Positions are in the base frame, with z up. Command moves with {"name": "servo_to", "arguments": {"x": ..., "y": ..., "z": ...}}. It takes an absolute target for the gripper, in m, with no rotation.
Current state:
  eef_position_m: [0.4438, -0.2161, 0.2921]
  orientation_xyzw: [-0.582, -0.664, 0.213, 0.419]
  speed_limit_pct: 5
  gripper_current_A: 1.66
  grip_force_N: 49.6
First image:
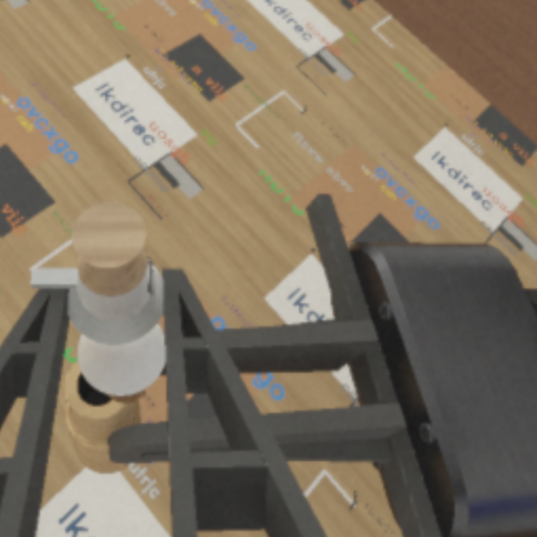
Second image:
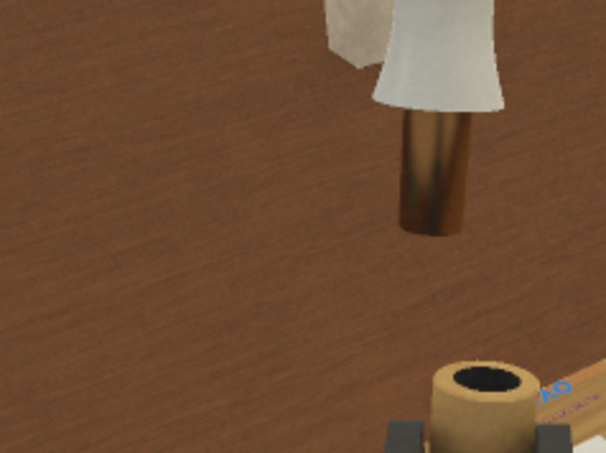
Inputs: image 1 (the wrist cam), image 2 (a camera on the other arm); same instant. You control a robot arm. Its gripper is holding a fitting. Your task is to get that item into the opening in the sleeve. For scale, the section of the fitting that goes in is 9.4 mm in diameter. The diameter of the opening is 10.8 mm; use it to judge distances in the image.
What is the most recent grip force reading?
49.6 N
